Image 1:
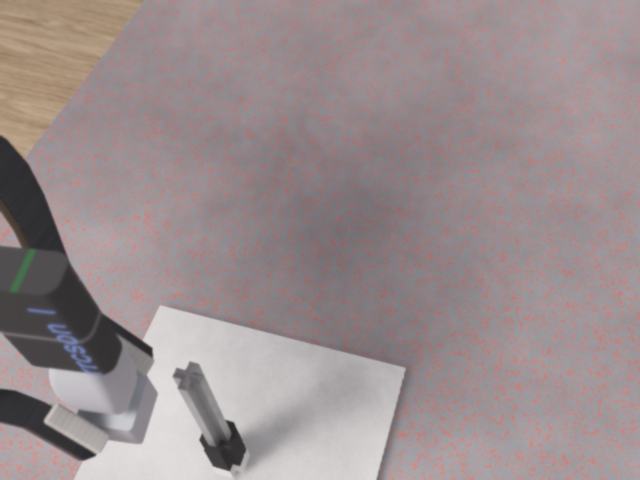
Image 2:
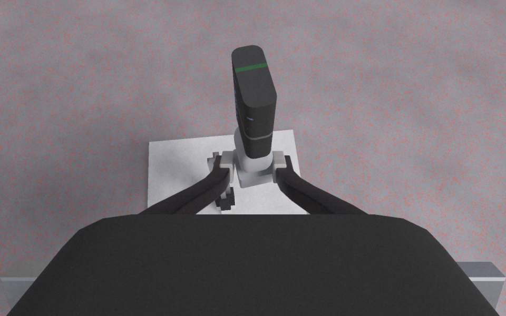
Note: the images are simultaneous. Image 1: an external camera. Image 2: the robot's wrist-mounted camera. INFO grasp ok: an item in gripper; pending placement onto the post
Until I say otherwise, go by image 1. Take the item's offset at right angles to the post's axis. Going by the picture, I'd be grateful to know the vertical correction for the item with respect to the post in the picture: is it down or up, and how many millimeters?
Up, 13.7 mm
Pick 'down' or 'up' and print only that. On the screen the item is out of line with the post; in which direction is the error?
down
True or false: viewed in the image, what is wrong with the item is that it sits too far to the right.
False
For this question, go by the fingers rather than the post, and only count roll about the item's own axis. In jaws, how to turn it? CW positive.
+13°
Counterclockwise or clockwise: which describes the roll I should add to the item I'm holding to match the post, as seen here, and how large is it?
Clockwise, 8°.
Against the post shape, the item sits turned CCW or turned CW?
CCW
